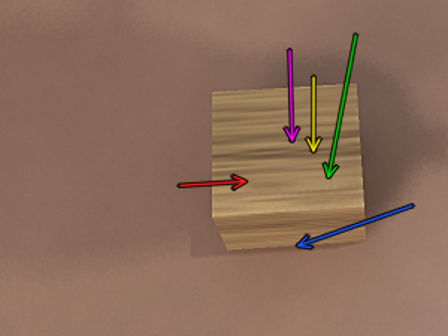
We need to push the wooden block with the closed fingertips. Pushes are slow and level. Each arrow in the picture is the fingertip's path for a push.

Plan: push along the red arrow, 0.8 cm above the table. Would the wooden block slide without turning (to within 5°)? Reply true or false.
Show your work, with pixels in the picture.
The push goes from (179, 185) to (245, 181).
In the picture, it goes mostly right.
The center of mass is at (290, 168). Projected to the push's height, it's at (293, 179).
The push's line passes through the center of mass.
Pushing right, through the center of mass, slides it with almost no turn.
Answer: true
